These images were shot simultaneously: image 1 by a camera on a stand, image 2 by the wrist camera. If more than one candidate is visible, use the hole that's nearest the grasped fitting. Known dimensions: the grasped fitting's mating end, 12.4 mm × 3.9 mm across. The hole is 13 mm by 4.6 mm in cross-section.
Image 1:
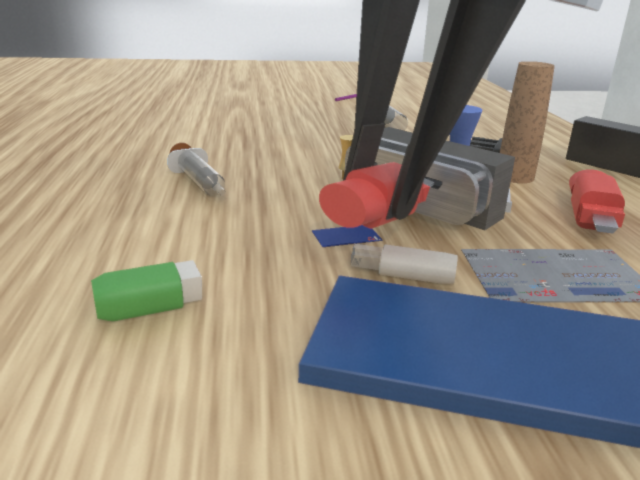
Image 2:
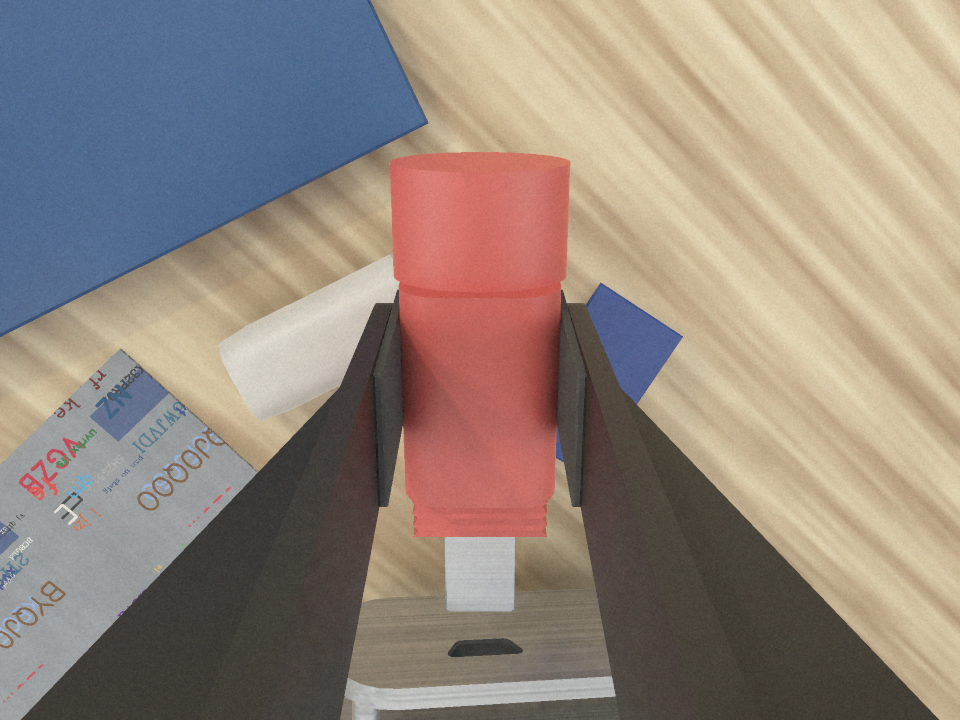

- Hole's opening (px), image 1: (431, 183)
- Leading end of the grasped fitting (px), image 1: (424, 181)
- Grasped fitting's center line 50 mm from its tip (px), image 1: (376, 195)
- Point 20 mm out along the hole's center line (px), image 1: (412, 191)
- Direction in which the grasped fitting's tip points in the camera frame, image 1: [0.62, -0.21, 0.76]
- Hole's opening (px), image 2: (484, 647)
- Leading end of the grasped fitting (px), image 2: (480, 605)
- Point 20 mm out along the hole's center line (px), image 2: (487, 548)
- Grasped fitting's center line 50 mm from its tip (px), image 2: (480, 344)
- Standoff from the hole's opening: 11.0 mm
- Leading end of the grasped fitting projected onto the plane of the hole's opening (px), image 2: (478, 659)
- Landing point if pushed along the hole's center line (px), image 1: (435, 177)
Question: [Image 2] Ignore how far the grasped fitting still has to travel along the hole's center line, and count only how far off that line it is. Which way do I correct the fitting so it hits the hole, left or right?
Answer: right
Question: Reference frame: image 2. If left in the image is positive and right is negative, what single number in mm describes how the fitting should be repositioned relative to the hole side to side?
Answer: -1.0 mm
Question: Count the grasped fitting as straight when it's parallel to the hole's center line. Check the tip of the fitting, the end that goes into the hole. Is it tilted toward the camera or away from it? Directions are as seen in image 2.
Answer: Away from it
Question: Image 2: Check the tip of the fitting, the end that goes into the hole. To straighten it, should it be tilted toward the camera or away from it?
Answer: Toward the camera
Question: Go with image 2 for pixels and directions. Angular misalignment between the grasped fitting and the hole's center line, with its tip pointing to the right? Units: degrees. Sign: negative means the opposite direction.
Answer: 1
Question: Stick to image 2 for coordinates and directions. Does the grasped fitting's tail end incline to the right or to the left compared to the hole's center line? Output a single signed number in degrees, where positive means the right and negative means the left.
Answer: -1
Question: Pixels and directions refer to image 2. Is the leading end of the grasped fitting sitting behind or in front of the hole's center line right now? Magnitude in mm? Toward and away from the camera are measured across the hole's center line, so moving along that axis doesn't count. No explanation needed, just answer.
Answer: In front, 4.3 mm
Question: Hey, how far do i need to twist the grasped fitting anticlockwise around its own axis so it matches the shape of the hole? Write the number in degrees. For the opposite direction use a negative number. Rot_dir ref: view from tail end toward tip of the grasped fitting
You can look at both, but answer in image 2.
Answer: 8
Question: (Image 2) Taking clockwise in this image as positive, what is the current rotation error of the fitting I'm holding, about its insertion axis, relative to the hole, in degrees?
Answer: +8°
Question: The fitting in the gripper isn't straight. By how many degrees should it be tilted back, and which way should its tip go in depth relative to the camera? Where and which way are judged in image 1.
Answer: 6°, tip toward the camera
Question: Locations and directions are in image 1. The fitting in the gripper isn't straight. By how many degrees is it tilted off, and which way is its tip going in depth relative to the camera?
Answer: 6°, tip away from the camera
